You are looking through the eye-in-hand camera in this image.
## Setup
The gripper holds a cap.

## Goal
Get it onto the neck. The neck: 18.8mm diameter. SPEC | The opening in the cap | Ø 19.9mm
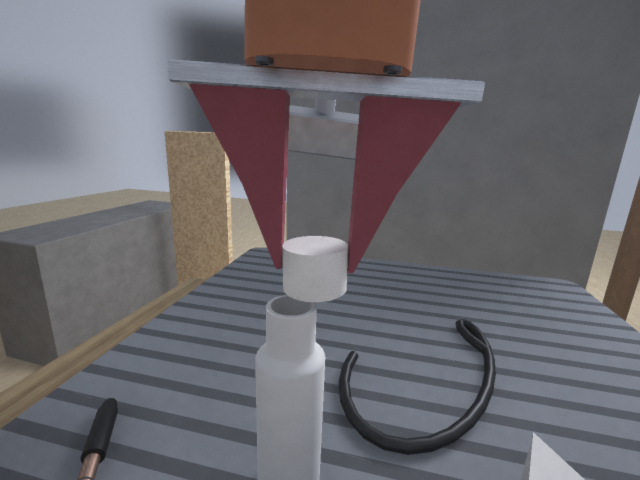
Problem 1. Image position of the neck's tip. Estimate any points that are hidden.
(291, 305)
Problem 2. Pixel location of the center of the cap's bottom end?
(314, 288)
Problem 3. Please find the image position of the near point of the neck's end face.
(290, 318)
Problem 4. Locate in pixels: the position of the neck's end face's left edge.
(266, 304)
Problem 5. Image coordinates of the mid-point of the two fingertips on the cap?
(314, 267)
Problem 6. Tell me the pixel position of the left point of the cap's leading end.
(283, 288)
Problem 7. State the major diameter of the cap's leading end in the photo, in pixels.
63 px
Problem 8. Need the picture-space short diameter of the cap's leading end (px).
27 px
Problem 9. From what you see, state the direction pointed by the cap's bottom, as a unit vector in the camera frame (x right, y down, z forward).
[-0.01, 0.96, 0.27]
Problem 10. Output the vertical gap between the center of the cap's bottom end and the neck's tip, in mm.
4.3 mm
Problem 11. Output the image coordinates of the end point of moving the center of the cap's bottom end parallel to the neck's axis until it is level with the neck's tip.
(314, 298)
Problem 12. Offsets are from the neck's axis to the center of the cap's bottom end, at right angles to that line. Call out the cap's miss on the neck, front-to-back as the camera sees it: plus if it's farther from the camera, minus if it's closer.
+5.9 mm
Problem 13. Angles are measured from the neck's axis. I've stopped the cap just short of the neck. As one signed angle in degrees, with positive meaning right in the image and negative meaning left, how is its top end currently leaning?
-2°
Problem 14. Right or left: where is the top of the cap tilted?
left
